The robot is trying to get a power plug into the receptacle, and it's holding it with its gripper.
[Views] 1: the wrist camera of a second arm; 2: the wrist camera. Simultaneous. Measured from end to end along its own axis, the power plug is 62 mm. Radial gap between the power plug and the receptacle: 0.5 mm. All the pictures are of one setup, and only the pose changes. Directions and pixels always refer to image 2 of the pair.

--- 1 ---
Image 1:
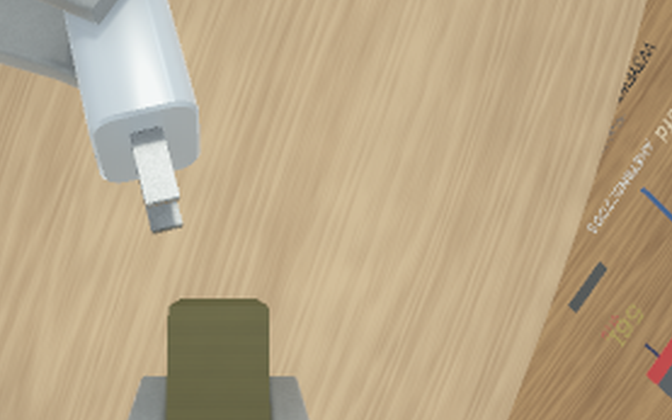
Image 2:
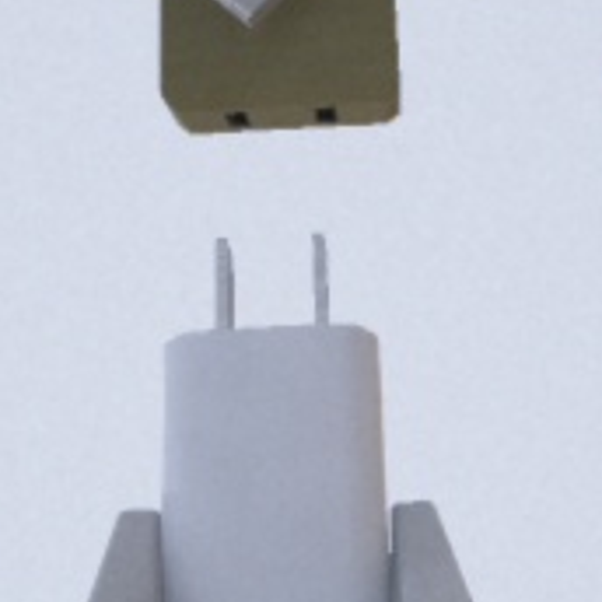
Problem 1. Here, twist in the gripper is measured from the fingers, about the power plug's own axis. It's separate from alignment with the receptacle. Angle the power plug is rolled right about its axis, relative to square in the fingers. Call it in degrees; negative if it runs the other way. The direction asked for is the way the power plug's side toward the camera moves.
-5
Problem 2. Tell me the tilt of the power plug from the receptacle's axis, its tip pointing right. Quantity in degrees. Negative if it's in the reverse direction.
1
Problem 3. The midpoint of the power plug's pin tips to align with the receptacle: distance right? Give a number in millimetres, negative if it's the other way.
2.0
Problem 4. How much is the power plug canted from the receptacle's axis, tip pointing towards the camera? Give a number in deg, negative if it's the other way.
-14
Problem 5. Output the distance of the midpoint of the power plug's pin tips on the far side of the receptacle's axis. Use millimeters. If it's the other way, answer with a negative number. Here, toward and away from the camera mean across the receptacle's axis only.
-9.9
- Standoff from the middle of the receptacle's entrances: 20.2 mm

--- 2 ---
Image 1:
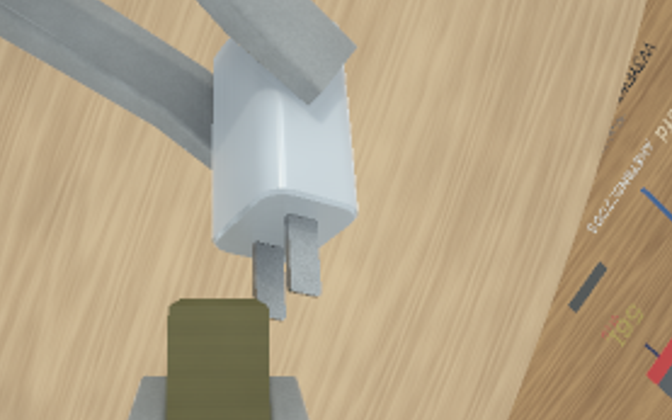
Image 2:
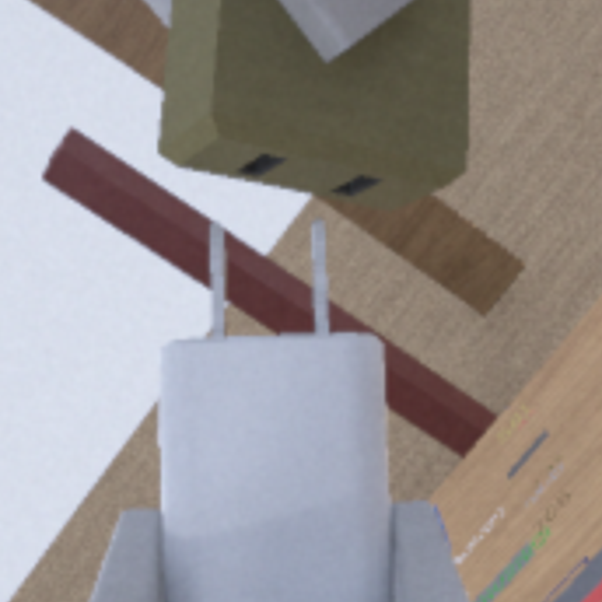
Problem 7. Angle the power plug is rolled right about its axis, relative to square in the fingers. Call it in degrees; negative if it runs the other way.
0
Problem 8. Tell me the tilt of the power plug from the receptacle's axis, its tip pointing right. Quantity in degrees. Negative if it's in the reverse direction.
-5
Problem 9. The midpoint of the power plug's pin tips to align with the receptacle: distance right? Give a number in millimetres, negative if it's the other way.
4.7
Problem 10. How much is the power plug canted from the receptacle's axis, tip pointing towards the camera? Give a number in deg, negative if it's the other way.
2
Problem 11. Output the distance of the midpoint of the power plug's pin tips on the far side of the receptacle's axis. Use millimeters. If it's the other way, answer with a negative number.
11.6
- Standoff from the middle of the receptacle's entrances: 3.2 mm

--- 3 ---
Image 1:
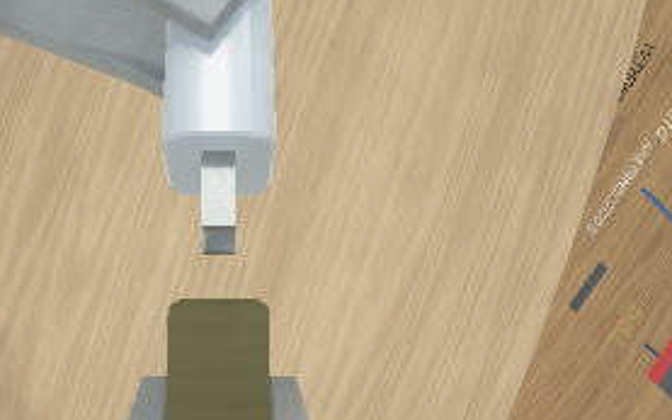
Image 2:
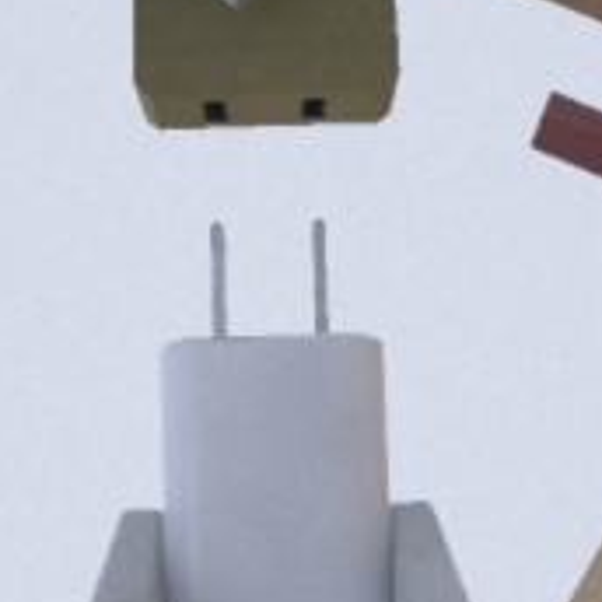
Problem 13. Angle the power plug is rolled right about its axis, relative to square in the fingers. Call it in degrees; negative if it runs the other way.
0
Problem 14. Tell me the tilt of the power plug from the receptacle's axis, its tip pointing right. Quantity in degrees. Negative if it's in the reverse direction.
0
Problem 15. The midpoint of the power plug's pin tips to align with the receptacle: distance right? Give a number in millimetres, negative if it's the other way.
0.0
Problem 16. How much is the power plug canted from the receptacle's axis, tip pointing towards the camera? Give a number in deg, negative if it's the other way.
0
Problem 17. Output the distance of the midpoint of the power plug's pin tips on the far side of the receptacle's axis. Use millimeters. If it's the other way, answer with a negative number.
0.0
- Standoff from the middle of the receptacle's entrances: 15.6 mm

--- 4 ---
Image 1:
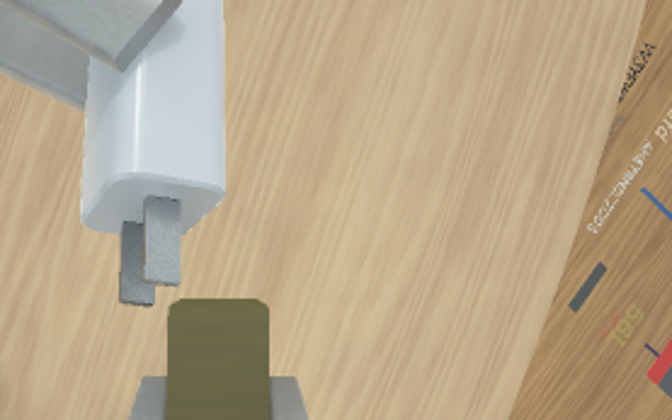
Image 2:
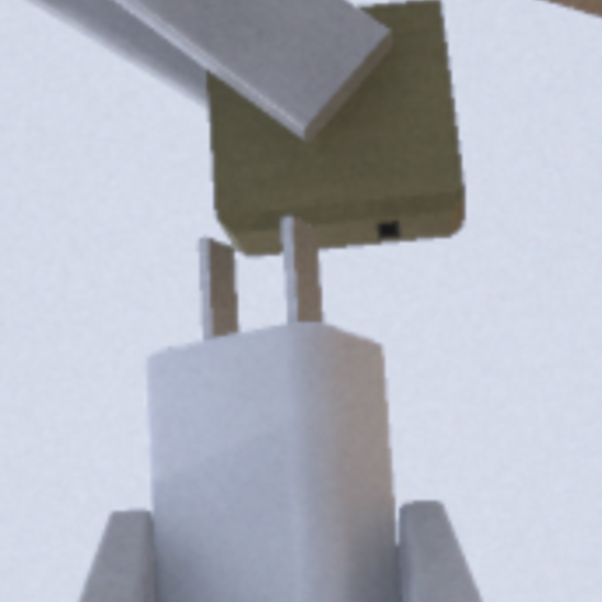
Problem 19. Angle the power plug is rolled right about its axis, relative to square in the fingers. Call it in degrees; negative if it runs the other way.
-31
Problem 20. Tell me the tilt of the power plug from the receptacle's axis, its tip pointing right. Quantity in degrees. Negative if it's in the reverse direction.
1
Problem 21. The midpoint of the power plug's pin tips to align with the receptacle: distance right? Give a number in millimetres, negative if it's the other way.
11.3
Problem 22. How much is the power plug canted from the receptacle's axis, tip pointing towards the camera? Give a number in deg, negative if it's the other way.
-1
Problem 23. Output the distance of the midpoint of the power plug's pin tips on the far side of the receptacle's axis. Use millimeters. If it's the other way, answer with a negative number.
-10.9
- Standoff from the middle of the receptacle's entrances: 1.8 mm
